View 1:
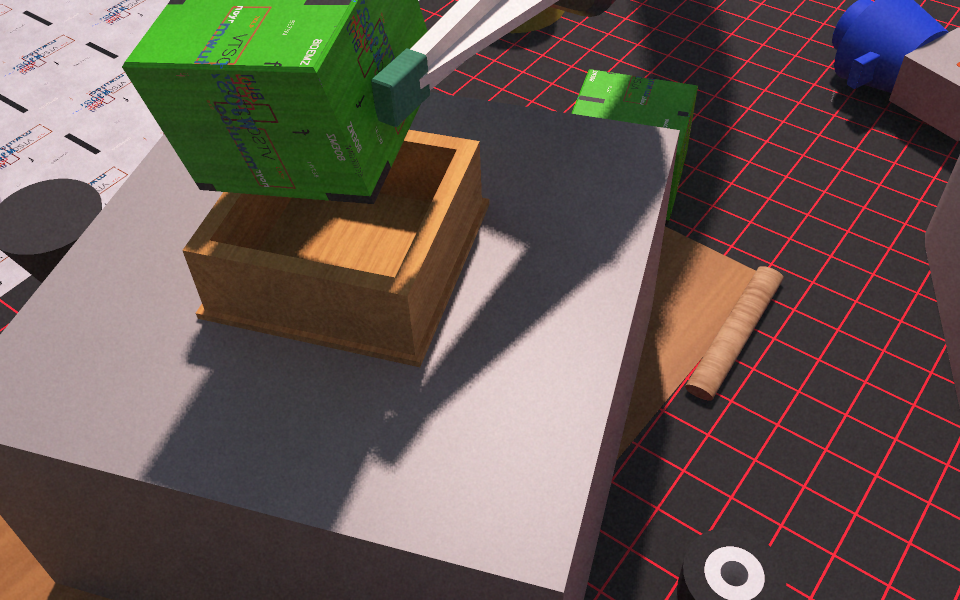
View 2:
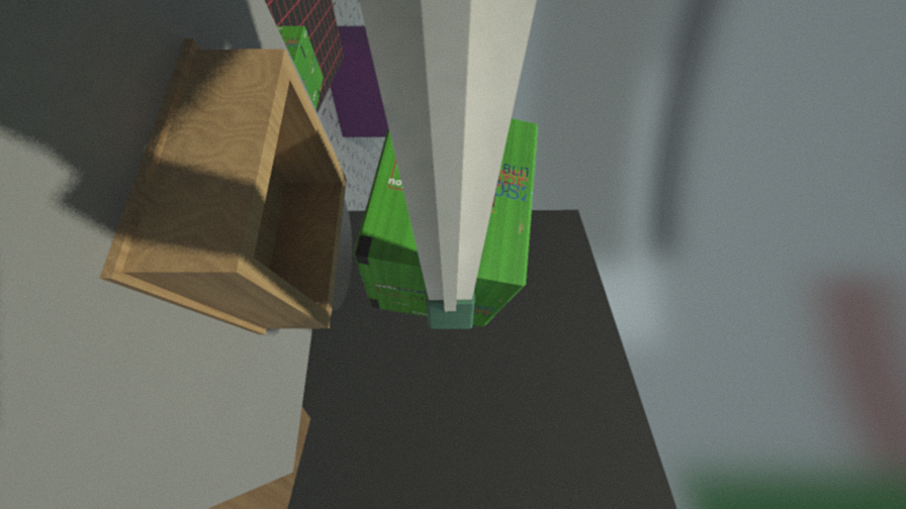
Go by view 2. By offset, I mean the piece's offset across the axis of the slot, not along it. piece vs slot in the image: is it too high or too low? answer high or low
low
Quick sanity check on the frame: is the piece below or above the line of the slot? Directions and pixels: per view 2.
Below
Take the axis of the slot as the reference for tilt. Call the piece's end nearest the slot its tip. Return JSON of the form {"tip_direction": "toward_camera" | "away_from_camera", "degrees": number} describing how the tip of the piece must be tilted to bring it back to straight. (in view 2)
{"tip_direction": "away_from_camera", "degrees": 2}
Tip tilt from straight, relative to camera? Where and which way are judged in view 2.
2° toward the camera.
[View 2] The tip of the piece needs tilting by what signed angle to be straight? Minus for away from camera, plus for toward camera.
-2°
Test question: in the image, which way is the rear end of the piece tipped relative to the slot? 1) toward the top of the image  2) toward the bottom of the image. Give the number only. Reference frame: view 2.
2
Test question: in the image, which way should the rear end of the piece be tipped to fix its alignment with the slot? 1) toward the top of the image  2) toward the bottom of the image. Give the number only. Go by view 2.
1
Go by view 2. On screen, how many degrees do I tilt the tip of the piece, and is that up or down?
11°, down
